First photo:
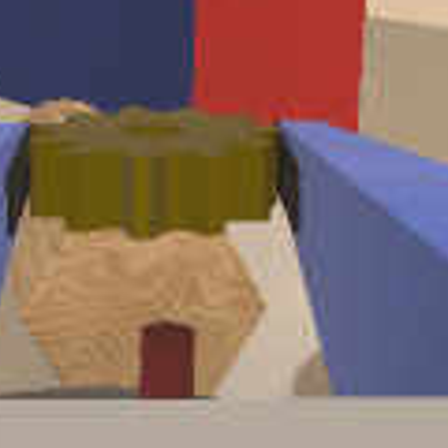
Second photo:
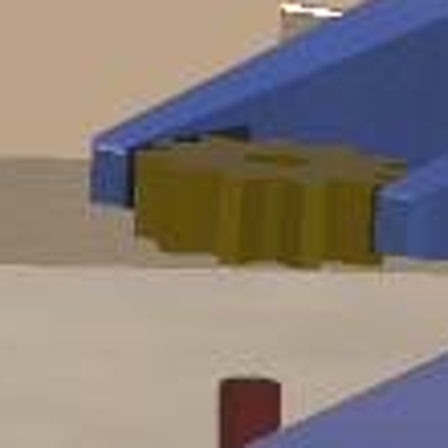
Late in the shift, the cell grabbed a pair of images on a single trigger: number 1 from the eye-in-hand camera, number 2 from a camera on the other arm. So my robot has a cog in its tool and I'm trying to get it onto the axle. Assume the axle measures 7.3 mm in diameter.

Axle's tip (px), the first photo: (167, 331)
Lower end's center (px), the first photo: (153, 204)
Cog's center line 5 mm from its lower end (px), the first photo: (153, 166)
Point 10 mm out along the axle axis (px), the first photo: (169, 258)
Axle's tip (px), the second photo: (250, 383)
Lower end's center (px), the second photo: (272, 241)
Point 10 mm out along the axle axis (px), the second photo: (253, 300)
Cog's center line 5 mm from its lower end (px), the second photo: (275, 199)
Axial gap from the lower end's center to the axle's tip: 17.2 mm
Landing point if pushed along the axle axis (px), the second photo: (267, 385)
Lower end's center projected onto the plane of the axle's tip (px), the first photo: (150, 331)
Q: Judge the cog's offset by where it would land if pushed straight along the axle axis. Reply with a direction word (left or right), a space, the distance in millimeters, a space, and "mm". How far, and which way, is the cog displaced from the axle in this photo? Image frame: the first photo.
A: left 2.2 mm
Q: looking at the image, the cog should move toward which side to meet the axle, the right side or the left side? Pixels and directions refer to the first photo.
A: the right side
